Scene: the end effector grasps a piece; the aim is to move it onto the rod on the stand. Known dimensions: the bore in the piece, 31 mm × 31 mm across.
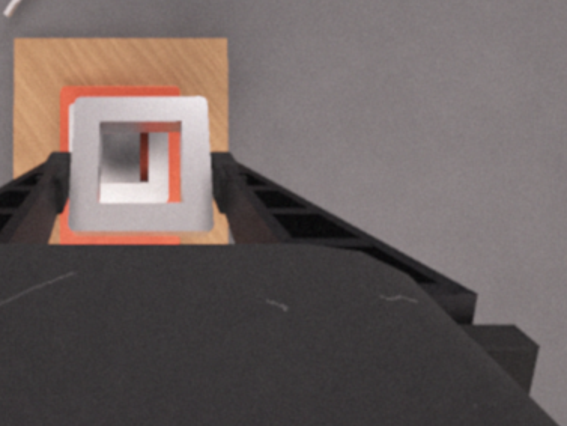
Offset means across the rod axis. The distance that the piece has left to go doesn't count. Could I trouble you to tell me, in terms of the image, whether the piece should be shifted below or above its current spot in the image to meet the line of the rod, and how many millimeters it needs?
Above, 2.6 mm

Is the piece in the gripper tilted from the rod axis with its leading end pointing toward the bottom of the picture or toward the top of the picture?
down

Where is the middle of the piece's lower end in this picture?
(140, 170)

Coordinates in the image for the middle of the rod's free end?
(115, 158)

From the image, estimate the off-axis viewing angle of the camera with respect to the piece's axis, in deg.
16°

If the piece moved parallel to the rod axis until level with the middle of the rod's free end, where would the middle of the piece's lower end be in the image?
(140, 164)
